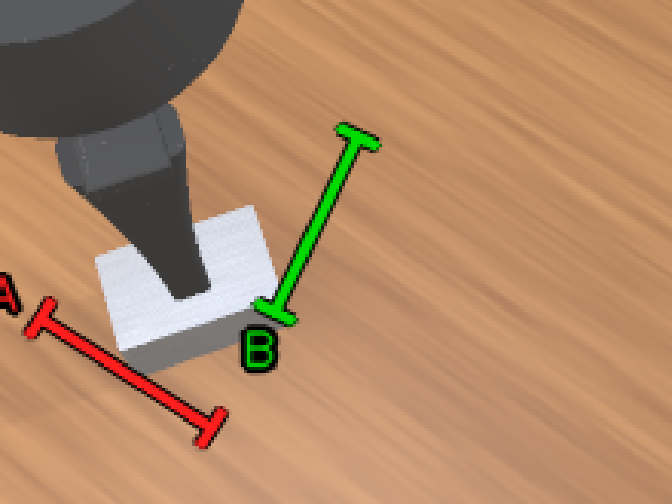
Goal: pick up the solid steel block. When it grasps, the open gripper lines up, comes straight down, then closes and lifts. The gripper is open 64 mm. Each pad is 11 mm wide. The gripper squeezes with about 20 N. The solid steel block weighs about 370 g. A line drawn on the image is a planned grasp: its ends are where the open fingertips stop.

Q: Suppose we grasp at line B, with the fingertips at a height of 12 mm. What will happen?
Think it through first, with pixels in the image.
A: Open fingertips: [275, 312] and [358, 137]
Way in: a finger hits the solid steel block at [252, 286].
Answer: A finger hits the solid steel block on the way in.
